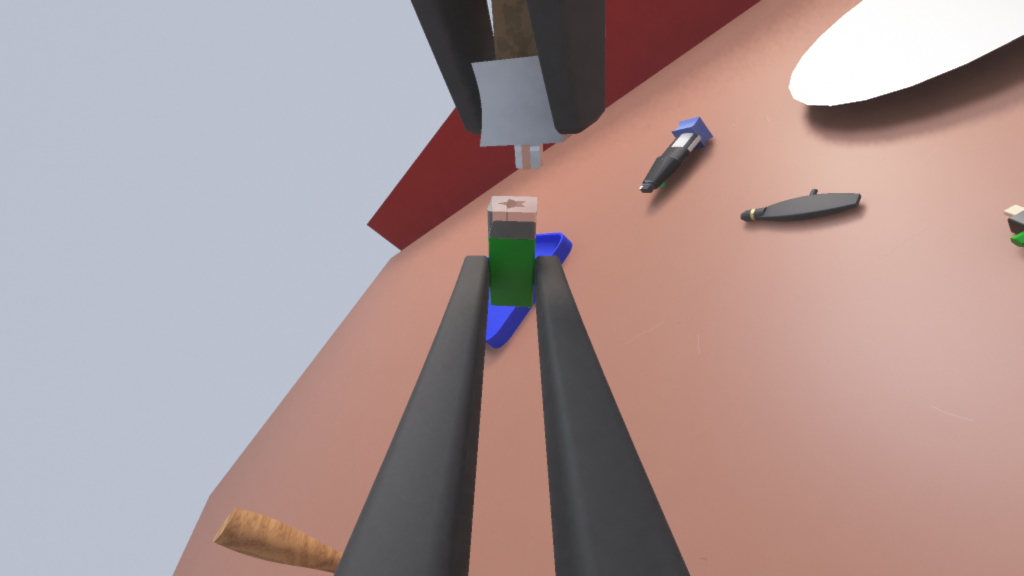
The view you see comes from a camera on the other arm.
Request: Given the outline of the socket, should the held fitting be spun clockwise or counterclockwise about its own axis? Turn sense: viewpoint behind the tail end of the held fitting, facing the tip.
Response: counterclockwise

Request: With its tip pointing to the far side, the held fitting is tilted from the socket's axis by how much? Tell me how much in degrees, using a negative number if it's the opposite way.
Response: -5

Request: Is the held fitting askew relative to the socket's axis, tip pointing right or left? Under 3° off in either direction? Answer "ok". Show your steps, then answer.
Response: Tip at (530, 167)
20 mm back along its center line: (525, 69)
If it were straight, that would be at (533, 68)
The difference has a component of 7.4 px left
At about 4.79 px/mm, that's 7.4 / 4.79 = 1.5 mm
Its tail end leans asin(1.5 / 20) = 4° that way, so its tip points right
=> right

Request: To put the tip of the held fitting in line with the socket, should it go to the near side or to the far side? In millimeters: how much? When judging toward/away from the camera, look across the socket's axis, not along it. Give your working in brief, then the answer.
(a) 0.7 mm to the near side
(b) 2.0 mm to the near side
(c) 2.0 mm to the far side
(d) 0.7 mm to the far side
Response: Tip at (530, 167), socket at (513, 203)
Gap along the axis ≈ 9.5 mm
Pushed straight in, it lands at (528, 206)
Its miss has a component of 2.7 px to the near side
Scale that way ≈ 1.36 px/mm
Offset = 2.7 / 1.36 = 2.0 mm
=> c
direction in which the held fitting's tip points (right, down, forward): [0.07, 0.89, 0.45]
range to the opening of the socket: 9.5 cm
